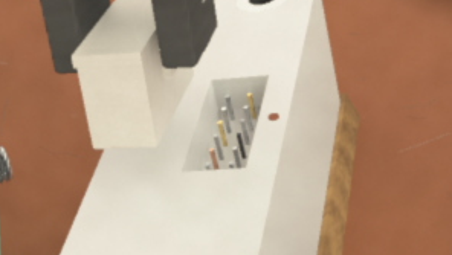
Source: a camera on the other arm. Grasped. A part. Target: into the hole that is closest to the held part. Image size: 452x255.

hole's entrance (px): x=227, y=121
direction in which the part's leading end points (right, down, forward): [0.15, 0.89, 0.42]
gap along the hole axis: 7.6 mm
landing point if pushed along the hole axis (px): x=157, y=146
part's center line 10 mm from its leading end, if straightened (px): x=132, y=62
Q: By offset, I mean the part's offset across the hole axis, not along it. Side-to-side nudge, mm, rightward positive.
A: 13.2 mm
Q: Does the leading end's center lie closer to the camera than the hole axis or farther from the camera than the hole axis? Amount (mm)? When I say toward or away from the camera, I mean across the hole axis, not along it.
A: 2.0 mm closer
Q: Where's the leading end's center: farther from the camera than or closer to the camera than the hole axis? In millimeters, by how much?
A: 2.0 mm closer
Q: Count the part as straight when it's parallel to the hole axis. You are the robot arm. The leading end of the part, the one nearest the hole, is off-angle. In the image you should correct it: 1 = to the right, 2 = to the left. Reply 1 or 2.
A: 1
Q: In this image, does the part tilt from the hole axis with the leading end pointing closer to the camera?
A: yes
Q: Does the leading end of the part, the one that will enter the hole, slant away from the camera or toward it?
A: toward
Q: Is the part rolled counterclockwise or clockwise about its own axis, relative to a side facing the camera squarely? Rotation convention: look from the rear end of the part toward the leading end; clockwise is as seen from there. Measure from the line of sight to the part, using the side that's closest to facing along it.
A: clockwise
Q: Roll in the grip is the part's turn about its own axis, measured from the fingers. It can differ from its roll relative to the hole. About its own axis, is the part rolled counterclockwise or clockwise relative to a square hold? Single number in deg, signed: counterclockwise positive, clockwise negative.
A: 0
